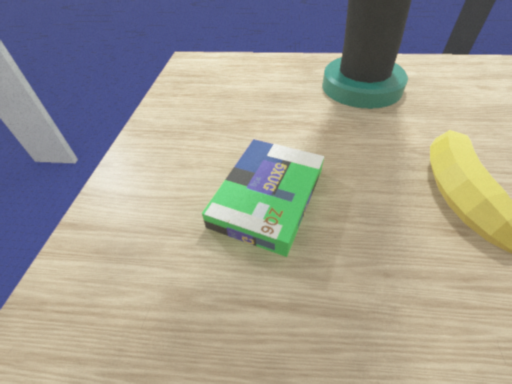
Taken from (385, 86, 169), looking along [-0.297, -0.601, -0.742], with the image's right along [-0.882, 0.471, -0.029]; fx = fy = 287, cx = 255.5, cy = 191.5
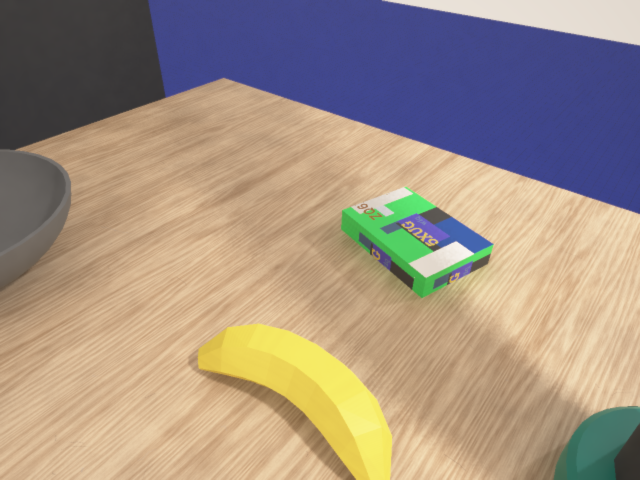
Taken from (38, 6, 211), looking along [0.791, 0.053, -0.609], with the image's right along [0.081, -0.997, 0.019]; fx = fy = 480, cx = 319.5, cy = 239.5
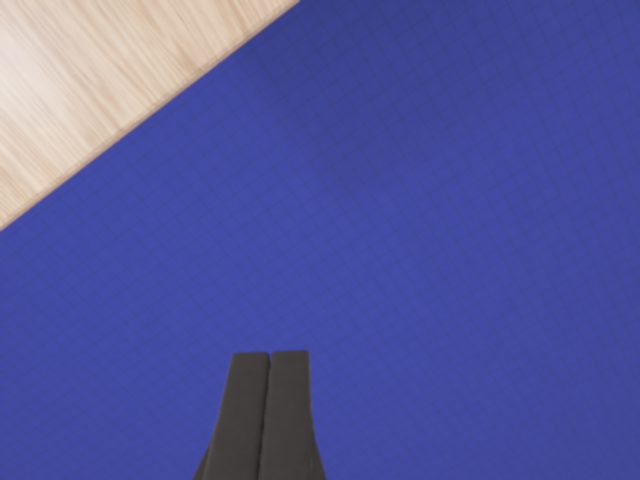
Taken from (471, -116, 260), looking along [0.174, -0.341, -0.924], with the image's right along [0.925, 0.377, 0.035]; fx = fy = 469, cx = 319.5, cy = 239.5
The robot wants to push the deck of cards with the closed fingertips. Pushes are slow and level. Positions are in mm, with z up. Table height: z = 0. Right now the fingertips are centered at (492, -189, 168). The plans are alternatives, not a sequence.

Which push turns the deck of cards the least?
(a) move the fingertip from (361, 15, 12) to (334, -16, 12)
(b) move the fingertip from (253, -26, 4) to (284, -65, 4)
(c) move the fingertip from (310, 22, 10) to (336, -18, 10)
(a)
